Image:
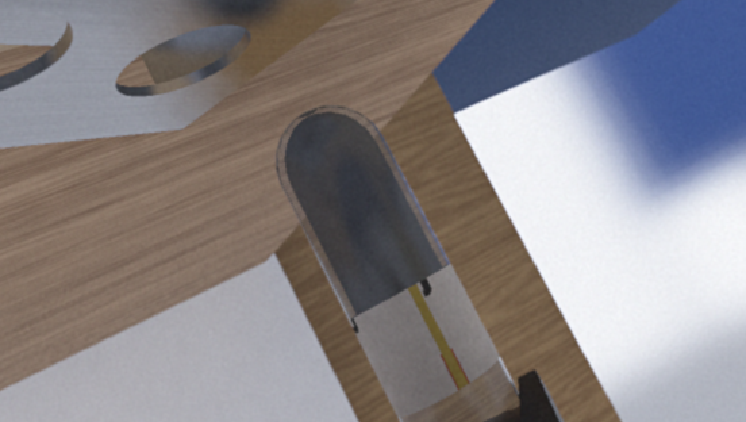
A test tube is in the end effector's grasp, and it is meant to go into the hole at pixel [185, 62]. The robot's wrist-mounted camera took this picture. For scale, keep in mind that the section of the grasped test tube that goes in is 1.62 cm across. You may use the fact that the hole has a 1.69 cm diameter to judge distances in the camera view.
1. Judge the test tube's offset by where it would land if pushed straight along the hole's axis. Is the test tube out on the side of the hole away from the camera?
Yes
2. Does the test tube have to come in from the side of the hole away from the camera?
Yes
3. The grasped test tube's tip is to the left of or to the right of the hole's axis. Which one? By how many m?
right, 0.0111 m
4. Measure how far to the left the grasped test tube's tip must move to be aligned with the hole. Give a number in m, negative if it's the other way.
0.0111
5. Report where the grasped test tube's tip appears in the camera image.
[307, 113]
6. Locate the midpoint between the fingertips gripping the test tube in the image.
[473, 413]
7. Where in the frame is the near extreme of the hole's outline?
[169, 39]
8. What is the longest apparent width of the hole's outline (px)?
144 px
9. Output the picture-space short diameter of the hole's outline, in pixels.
50 px
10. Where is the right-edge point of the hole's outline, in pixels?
[250, 33]
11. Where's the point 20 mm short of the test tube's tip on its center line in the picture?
[370, 234]
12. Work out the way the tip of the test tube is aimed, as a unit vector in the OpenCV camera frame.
[-0.48, -0.87, 0.12]
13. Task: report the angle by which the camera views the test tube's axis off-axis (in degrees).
76.3°
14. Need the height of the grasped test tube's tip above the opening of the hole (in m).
0.0082 m
